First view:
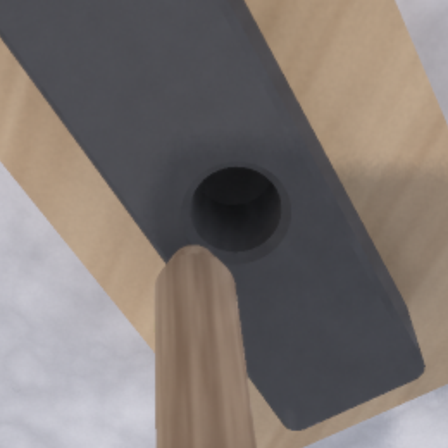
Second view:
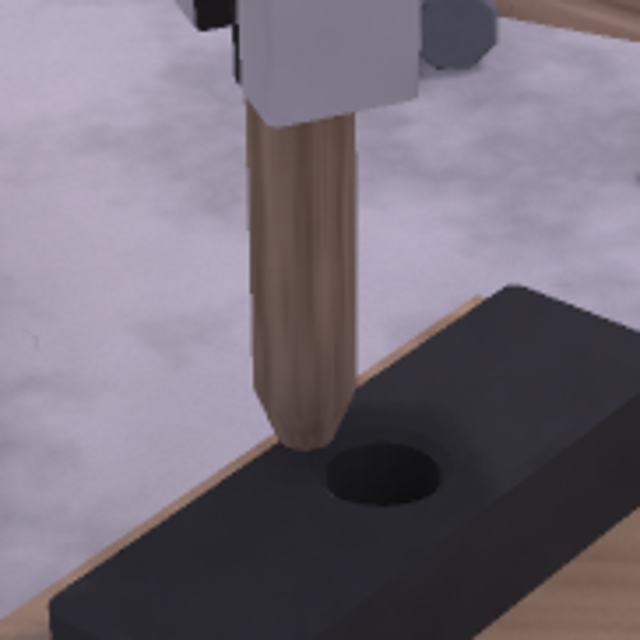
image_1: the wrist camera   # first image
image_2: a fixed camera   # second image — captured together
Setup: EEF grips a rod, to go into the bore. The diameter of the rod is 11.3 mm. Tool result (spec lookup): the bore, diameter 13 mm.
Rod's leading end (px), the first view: (193, 265)
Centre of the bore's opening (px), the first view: (236, 215)
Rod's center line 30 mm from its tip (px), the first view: (202, 397)
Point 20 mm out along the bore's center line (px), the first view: (240, 291)
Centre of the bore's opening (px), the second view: (382, 466)
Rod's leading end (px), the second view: (305, 433)
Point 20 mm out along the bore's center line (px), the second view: (382, 310)
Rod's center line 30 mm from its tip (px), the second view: (302, 202)
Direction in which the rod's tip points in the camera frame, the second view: [0.00, 0.77, 0.64]
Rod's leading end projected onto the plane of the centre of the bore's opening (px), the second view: (305, 448)
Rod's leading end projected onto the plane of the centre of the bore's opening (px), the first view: (193, 257)
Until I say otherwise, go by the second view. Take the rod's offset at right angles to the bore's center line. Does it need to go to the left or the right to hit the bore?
right
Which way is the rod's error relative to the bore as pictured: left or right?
Left
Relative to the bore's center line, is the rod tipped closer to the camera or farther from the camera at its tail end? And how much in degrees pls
Closer, 2.8°
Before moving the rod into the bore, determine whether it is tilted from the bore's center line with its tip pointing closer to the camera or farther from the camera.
Farther
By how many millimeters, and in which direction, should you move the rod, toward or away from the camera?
4 mm toward the camera
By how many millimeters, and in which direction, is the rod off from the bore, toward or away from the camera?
4 mm away from the camera
